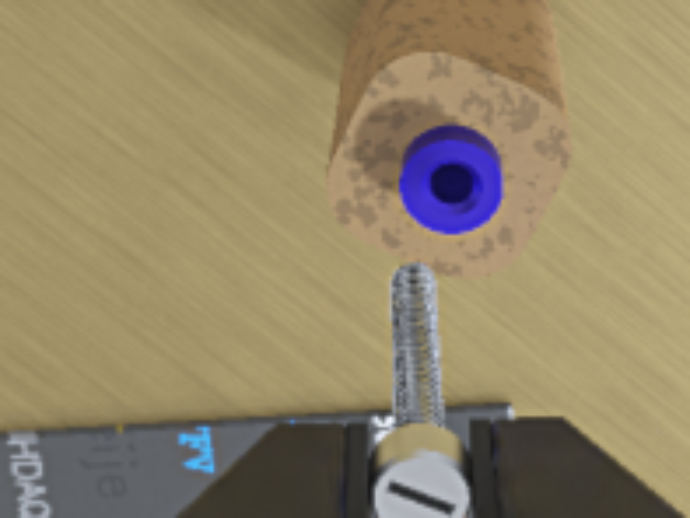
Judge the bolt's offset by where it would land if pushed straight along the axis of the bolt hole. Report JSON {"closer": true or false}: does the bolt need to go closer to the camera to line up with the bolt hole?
{"closer": true}
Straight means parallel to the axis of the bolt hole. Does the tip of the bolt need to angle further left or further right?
Further right
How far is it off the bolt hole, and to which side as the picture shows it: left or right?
3.4 mm to the left
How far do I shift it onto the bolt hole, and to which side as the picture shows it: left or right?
3.4 mm to the right
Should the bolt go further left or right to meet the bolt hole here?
right
